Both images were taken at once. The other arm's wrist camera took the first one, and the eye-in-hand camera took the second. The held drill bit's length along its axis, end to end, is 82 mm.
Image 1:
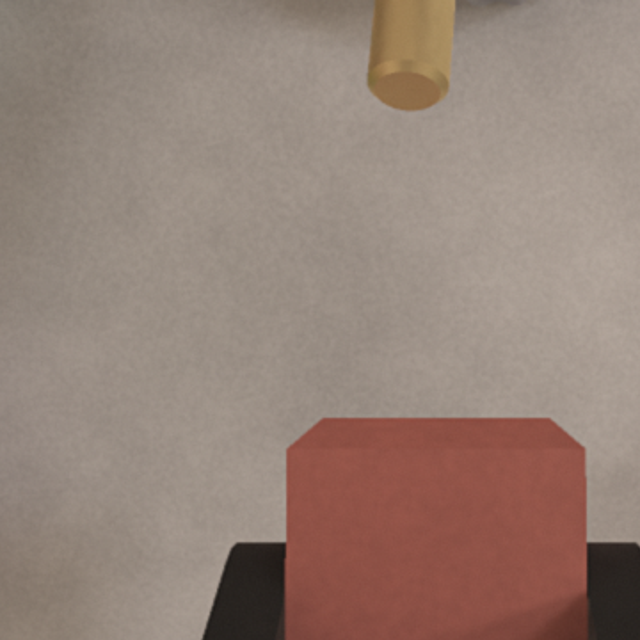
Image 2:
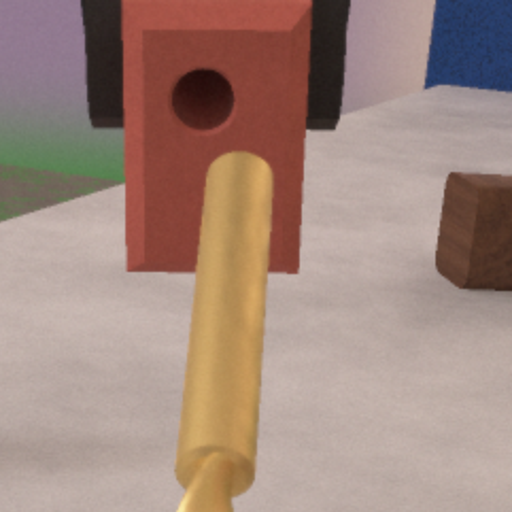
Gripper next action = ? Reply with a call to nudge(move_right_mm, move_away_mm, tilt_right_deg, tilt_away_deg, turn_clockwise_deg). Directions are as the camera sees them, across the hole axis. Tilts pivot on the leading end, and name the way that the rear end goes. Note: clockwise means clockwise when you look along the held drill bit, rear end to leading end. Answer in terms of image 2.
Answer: nudge(-3.4, 0.6, 4, -17, 0)
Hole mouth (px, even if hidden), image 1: (454, 424)
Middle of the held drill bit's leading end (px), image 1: (407, 91)
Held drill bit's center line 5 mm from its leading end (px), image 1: (412, 34)
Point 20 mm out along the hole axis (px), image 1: (453, 151)
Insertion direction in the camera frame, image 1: [0.00, 1.00, -0.06]
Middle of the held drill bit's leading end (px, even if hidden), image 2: (240, 175)
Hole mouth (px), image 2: (203, 101)
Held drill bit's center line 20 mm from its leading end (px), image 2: (227, 324)
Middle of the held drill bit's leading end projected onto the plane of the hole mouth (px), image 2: (235, 94)
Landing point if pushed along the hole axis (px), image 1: (406, 423)

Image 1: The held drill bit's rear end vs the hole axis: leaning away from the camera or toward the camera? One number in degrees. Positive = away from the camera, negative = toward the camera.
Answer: 17

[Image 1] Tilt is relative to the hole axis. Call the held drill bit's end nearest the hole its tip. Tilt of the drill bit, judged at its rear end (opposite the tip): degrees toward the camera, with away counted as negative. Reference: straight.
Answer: -17°
